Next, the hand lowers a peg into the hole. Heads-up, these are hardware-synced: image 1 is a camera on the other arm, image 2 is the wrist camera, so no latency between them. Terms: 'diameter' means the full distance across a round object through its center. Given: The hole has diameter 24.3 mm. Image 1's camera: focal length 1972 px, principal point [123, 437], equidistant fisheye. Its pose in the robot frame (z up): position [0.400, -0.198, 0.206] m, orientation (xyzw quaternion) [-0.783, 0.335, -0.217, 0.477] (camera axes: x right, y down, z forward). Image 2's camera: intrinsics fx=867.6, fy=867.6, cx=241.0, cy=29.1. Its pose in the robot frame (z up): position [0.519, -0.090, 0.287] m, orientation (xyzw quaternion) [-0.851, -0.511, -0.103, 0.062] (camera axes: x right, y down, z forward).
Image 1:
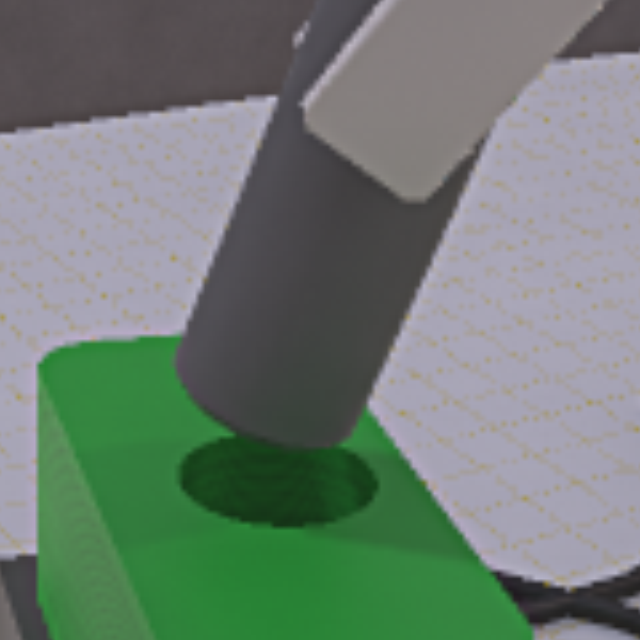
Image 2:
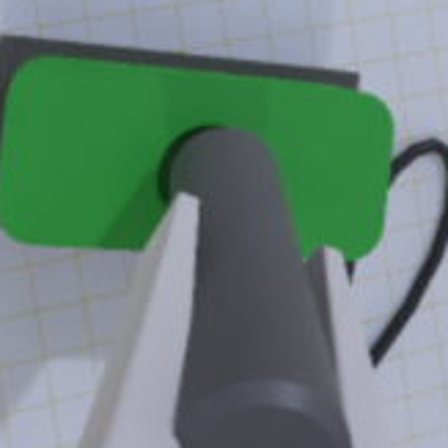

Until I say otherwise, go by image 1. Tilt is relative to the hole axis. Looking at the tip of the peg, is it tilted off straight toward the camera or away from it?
Away

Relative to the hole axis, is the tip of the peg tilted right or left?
Left

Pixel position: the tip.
[259, 404]

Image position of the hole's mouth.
[277, 477]

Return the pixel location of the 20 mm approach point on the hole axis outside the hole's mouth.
[287, 325]

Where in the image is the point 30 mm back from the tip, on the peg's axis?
[354, 184]

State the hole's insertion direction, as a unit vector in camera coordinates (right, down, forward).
[-0.02, 0.89, 0.45]

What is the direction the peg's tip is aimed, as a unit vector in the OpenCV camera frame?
[-0.33, 0.81, 0.48]

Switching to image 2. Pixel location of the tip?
[224, 173]

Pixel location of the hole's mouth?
[209, 178]

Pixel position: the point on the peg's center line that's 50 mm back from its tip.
[241, 307]

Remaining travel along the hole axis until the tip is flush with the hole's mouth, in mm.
9.6 mm

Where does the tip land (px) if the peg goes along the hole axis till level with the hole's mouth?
[215, 167]

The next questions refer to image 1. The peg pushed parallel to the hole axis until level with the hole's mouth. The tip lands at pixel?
[255, 476]
